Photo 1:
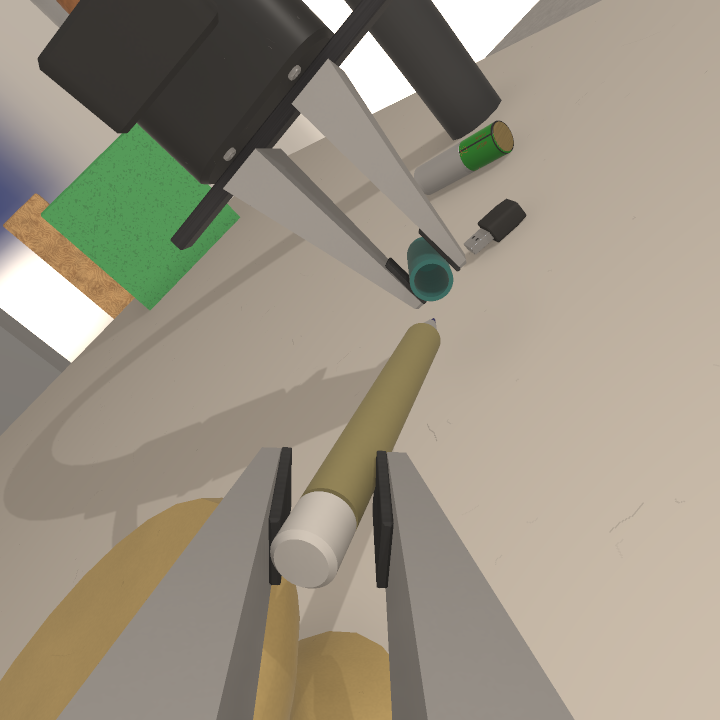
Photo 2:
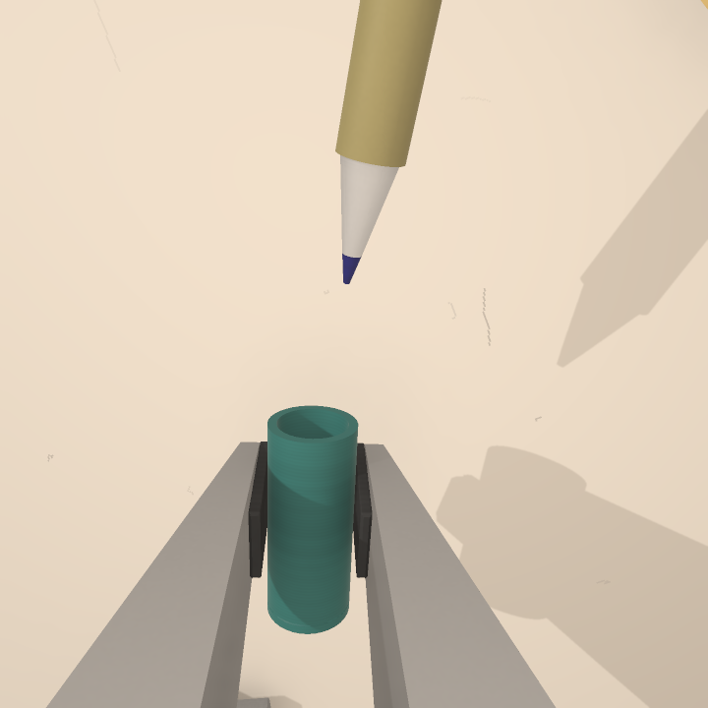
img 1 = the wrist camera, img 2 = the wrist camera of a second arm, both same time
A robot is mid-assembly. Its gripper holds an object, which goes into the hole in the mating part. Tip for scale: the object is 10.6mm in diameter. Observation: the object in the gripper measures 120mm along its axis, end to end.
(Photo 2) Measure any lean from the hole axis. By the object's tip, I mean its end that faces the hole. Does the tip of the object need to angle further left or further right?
Further right
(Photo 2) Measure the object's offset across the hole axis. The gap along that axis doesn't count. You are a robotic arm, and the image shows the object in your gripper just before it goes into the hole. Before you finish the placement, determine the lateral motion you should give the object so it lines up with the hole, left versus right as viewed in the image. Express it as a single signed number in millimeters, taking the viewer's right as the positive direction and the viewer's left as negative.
-4.8 mm
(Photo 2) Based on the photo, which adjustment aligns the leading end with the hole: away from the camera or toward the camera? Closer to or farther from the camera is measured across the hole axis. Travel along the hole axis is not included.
Toward
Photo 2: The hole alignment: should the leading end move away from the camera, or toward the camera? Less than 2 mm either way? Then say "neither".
Toward
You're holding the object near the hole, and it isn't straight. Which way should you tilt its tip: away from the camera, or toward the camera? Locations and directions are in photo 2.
toward
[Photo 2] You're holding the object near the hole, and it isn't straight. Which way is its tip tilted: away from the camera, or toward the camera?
away
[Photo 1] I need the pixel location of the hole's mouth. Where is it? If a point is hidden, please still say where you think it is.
(431,280)
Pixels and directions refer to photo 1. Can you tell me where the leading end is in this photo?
(433,319)
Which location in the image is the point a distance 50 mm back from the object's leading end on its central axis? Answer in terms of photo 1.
(401,379)
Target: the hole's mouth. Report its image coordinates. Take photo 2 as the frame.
(313,423)
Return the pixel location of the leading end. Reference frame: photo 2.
(346,283)
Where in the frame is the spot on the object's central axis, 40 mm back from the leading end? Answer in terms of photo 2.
(400,4)
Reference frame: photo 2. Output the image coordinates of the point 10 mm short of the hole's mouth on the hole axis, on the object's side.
(314,367)
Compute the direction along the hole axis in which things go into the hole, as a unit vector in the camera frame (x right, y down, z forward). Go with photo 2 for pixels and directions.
[-0.04, 0.95, 0.31]
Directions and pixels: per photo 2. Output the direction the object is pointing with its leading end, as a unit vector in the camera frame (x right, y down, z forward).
[-0.18, 0.86, 0.47]
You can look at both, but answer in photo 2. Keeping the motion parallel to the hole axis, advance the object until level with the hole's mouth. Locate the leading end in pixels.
(341,414)
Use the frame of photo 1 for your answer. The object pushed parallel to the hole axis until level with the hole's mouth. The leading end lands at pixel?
(429,297)
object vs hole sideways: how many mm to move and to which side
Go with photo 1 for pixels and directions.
2.0 mm, right
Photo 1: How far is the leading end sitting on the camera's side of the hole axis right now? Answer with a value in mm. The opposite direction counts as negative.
-5.9
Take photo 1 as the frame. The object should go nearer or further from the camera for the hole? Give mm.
Nearer, 5.9 mm.
